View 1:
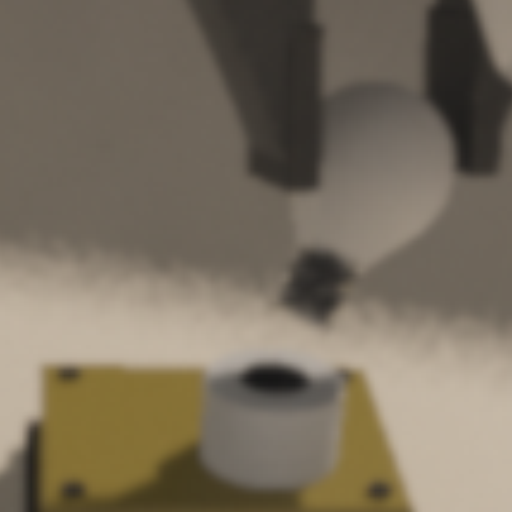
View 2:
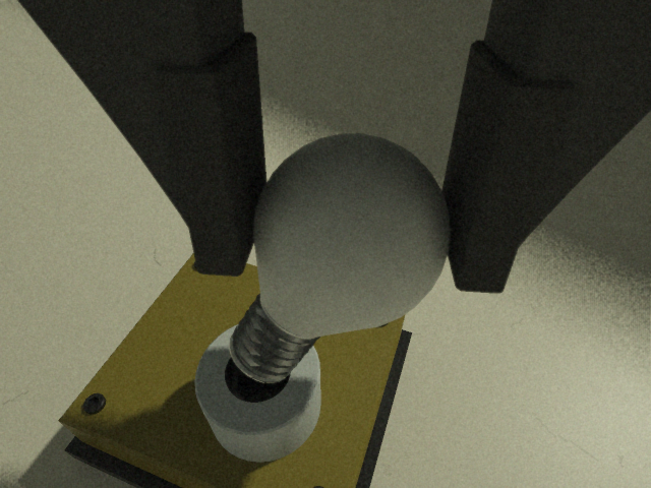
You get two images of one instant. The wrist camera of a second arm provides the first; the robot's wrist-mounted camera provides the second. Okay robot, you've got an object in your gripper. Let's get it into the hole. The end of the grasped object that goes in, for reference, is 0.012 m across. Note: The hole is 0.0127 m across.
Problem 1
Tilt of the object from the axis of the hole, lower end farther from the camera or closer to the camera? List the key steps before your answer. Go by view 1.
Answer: If it were straight, the object would be seen about 66° from end-on
It's seen about 95° from end-on
Its upper end leans 95 - 66 = 29° farther from the camera, so its lower end points closer to the camera
=> closer
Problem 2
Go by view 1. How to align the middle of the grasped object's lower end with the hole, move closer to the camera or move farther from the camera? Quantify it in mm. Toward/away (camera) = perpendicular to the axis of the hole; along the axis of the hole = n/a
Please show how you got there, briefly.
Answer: View 1: lower end at (299, 320), hole at (274, 378)
View 2: lower end at (260, 354), hole at (258, 370)
Let g be the gap along the axis, d the offset away from view 1's camera, and s the offset to the right in view 1
s ≈ 3.4 mm
In view 1 it looks 9.7 mm out along the axis: 0.9 g + 0.45 d = 9.7
In view 2 it looks 0.9 mm across the axis (right is positive): 0.75 d + 0.67 s = 0.9
Solving: g = 11.7 mm, d = -1.8 mm
=> farther, 1.8 mm
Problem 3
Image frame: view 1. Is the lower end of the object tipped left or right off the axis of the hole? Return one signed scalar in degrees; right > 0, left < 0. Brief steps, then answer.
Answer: Lower end at (299, 320)
30 mm back along its center line: (377, 152)
If it were straight, that would be at (316, 143)
The difference has a component of 63.7 px right
At about 6.26 px/mm, that's 63.7 / 6.26 = 10.2 mm
Its upper end leans asin(10.2 / 30) = 20° that way, so its lower end points left
=> -20
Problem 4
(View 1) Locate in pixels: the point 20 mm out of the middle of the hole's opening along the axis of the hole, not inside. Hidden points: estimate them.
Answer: (284, 268)
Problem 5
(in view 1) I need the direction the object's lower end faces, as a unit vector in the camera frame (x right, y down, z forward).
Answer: [-0.42, 0.90, 0.10]
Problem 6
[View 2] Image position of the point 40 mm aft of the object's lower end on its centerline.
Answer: (404, 159)
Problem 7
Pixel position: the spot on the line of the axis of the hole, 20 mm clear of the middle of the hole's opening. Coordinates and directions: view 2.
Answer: (243, 310)
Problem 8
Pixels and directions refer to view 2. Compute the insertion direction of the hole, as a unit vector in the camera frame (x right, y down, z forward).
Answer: [-0.01, 0.69, 0.72]
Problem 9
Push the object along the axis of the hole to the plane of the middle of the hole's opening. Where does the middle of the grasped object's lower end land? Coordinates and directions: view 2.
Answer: (266, 386)
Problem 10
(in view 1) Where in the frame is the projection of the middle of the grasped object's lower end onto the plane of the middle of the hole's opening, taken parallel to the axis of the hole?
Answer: (293, 384)
